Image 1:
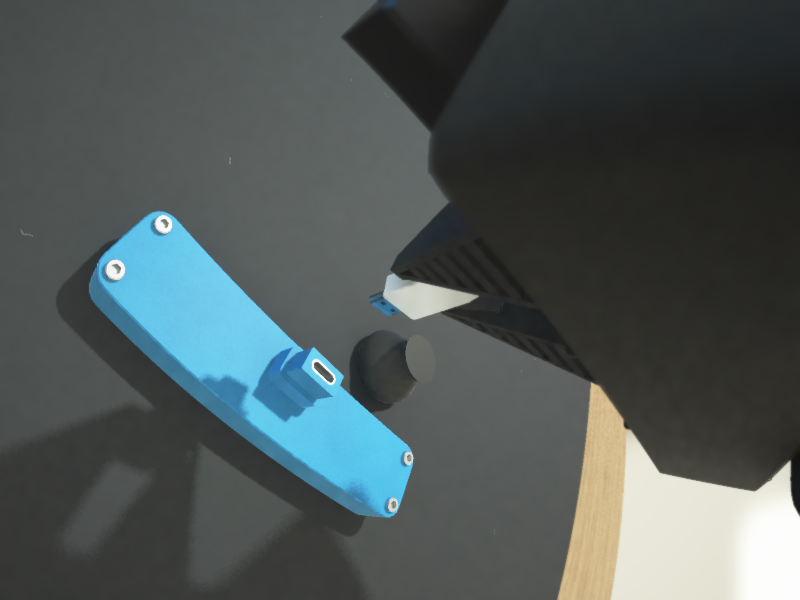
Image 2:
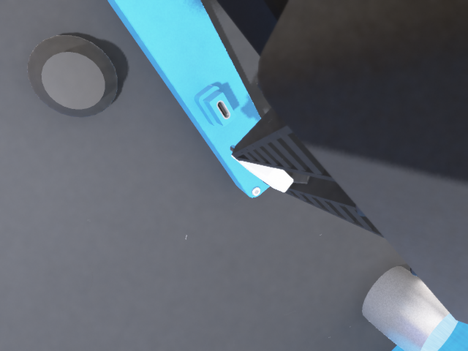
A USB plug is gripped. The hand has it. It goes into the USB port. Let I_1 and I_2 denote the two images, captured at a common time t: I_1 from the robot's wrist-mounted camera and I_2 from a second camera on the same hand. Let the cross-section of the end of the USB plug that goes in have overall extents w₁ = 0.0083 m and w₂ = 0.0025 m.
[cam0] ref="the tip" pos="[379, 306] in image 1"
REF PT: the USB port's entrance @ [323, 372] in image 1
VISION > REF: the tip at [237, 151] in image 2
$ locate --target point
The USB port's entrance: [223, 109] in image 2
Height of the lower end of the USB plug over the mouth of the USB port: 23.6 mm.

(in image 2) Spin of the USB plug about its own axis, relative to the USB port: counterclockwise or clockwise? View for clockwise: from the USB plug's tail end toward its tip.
counterclockwise
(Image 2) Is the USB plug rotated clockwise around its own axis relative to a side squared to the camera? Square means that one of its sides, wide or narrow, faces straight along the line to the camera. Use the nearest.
yes
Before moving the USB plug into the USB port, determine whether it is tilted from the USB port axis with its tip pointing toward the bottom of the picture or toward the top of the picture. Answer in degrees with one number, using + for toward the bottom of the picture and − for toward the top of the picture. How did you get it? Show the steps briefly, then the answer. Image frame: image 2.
Tip at [237, 151]
20 mm back along its center line: [264, 168]
If it were straight, that would be at [264, 168]
The difference has a component of 0.0 px toward the top of the picture
At about 2.94 px/mm, that's 0.0 / 2.94 = 0.0 mm
Its tail end leans asin(0.0 / 20) = 0° that way
So: 0
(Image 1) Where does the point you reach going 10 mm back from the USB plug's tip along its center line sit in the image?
[409, 295]
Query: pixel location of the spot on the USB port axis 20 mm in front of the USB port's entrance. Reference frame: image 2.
[244, 118]
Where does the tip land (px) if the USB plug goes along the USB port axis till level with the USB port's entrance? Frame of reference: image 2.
[213, 137]
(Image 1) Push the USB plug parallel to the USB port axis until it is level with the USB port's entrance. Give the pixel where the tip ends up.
[321, 327]
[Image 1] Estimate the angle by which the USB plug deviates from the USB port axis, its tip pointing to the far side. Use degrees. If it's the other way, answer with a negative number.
0
